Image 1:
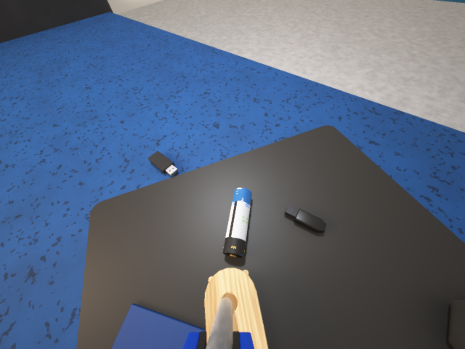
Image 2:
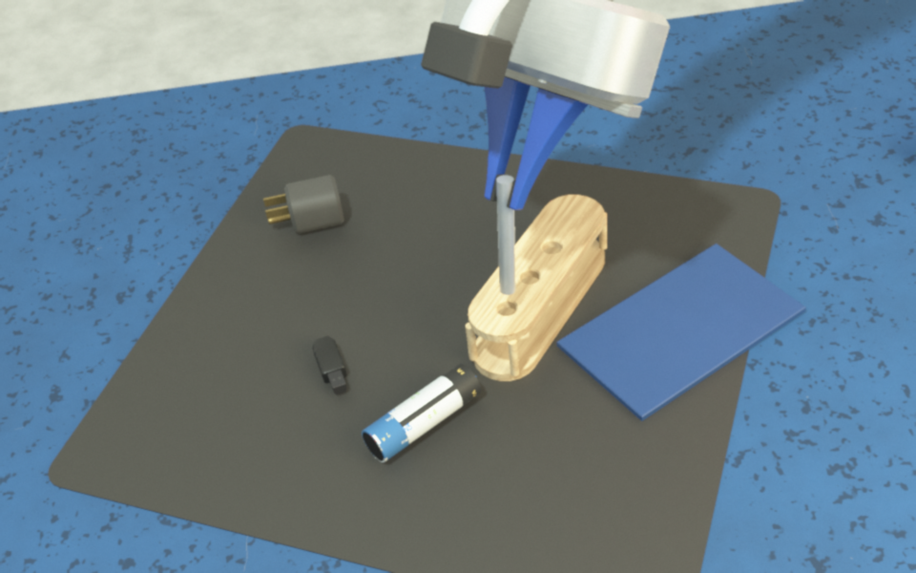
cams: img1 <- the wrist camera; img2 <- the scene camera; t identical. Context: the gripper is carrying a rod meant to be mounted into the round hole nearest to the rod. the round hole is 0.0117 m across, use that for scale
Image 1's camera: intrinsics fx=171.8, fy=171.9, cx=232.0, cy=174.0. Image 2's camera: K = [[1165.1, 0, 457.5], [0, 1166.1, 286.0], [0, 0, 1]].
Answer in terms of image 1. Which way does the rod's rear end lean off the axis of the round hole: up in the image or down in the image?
down
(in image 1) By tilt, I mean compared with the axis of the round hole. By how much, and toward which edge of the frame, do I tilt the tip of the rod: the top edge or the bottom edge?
8.4° toward the bottom edge
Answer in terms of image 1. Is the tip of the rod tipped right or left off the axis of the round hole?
left
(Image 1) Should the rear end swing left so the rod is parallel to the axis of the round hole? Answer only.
yes
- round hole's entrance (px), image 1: (229, 303)
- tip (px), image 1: (225, 305)
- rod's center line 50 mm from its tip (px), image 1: (221, 338)
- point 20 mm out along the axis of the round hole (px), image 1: (226, 305)
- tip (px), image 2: (507, 290)
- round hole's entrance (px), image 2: (506, 307)
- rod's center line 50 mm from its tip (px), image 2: (505, 214)
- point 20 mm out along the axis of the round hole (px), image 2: (504, 282)
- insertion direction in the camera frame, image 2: [0.09, 0.71, 0.70]
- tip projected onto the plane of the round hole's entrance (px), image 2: (509, 307)
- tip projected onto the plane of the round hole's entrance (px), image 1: (227, 304)
